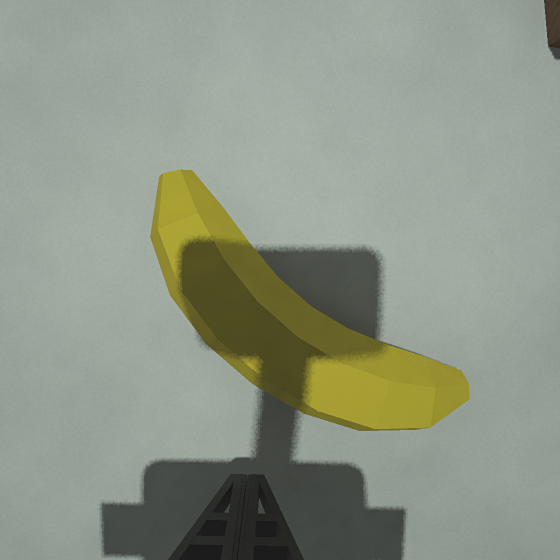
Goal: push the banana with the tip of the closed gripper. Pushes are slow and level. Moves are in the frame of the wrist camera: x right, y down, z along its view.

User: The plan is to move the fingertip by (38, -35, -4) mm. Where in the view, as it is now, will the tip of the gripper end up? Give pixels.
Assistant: (364, 380)

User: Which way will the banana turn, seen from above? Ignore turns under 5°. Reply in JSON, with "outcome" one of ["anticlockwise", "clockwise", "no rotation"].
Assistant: {"outcome": "anticlockwise"}

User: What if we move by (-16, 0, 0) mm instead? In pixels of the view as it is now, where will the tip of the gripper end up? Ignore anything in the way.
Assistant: (199, 481)
